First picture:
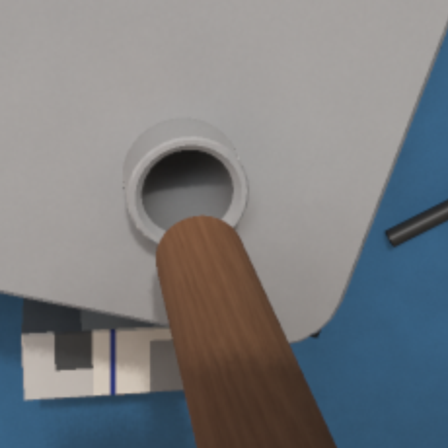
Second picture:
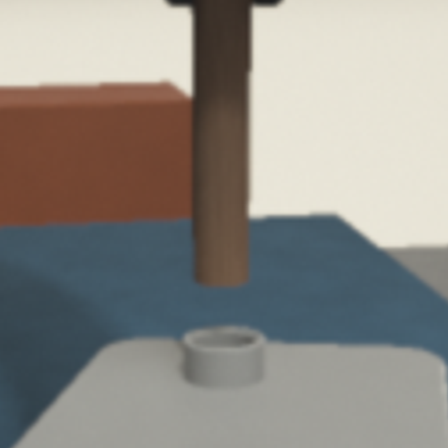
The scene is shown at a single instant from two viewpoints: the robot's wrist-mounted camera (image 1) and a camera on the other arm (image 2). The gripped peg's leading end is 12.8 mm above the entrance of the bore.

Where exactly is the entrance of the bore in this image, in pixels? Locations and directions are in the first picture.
(188, 195)
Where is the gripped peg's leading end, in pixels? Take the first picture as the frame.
(199, 257)
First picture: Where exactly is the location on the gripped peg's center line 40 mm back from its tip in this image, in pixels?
(253, 413)
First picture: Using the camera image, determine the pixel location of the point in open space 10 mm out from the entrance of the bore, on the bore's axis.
(198, 223)
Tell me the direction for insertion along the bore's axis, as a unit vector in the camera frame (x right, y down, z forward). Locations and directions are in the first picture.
[-0.12, -0.32, 0.94]
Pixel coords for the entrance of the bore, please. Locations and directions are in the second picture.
(223, 337)
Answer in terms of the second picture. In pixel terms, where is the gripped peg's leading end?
(220, 279)
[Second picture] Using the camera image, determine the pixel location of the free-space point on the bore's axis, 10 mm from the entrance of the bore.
(222, 295)
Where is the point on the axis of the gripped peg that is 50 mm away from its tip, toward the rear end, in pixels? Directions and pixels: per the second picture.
(221, 51)
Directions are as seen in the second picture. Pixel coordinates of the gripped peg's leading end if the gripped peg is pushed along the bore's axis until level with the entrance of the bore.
(221, 332)
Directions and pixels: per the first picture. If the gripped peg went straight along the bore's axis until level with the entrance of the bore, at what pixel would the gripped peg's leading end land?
(187, 220)
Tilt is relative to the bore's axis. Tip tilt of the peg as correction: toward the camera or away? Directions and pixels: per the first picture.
As correction, the tip should be tilted 3° toward the camera.
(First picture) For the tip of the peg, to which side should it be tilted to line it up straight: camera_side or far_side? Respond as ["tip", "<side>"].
["tip", "camera_side"]
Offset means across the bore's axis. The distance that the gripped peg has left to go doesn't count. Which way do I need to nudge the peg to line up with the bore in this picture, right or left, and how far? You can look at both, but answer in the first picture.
Right, 1.3 mm
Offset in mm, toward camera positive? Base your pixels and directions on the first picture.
-3.9 mm
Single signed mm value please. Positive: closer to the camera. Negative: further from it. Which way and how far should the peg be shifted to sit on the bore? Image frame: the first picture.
3.9
